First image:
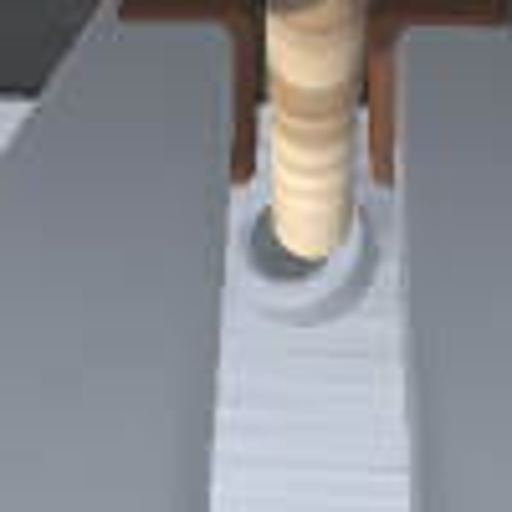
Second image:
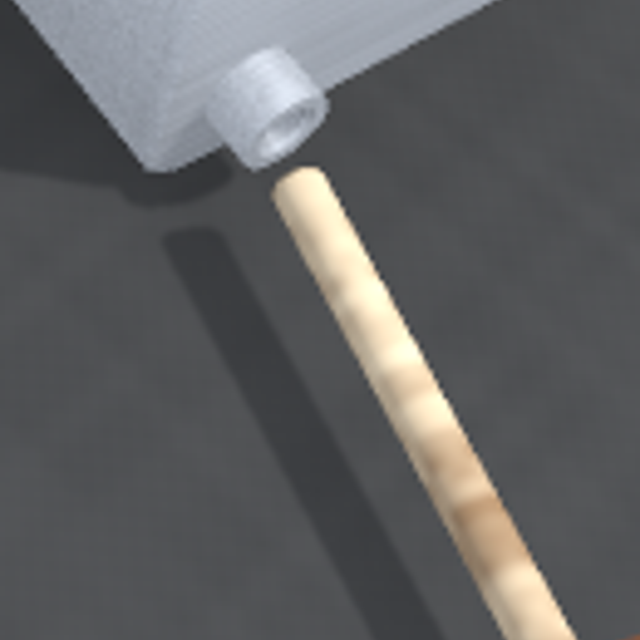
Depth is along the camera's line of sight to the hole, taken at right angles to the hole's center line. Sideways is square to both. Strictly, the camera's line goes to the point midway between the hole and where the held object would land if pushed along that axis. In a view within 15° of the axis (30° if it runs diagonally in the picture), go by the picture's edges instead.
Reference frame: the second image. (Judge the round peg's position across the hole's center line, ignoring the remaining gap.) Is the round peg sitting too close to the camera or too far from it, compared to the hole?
Too close
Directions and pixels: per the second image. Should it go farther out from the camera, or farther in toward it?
Farther out from the camera, 1.1 mm.
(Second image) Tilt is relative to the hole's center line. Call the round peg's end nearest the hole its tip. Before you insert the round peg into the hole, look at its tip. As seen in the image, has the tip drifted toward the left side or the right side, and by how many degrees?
The right side, 11 degrees
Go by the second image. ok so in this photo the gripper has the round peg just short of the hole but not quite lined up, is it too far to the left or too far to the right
too far to the left
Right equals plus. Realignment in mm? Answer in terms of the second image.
2.1 mm
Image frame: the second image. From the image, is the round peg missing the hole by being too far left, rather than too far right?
Yes
